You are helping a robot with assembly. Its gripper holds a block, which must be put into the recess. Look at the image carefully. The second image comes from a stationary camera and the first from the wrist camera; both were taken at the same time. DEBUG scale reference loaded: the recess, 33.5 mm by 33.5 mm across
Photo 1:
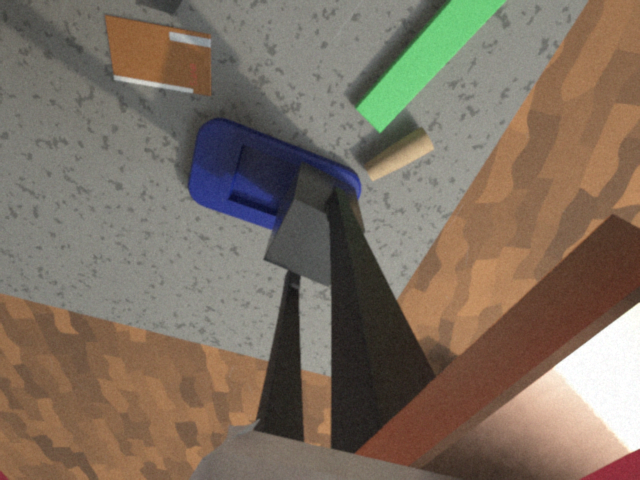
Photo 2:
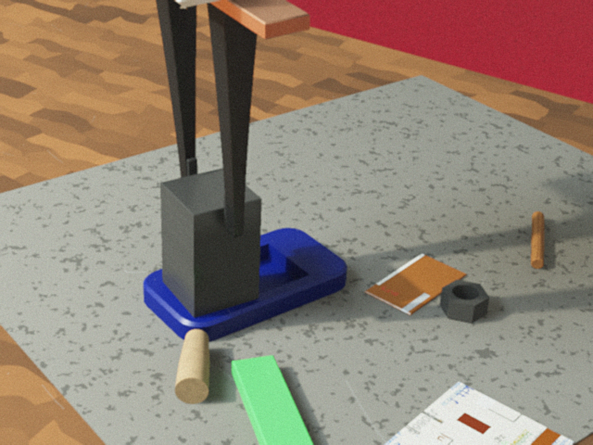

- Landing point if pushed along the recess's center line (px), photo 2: [210, 290]
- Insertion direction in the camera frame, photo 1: [0.01, -0.50, 0.87]
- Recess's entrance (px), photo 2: [260, 269]
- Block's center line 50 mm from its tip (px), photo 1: [312, 244]
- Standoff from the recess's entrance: 0 mm
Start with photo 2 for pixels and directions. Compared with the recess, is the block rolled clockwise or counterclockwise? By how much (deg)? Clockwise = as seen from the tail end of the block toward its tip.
Clockwise, 6°
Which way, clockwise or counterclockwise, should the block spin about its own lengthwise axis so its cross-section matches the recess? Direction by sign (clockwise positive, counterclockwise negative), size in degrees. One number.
-6
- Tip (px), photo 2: [210, 290]
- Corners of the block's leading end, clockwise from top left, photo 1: [302, 160], [355, 187], [327, 232], [278, 210]
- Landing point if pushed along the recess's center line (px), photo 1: [315, 198]
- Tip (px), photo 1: [315, 198]
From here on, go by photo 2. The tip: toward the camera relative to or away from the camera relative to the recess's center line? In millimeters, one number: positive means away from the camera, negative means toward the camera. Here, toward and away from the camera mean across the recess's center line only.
-19
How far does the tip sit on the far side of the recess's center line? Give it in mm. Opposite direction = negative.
-19
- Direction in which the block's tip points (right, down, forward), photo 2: [-0.05, 0.86, 0.50]
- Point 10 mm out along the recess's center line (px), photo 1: [260, 190]
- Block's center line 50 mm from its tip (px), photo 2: [210, 194]
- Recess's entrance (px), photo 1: [263, 184]
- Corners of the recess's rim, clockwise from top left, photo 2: [211, 263], [268, 243], [310, 274], [251, 296]
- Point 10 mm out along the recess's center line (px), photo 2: [261, 251]
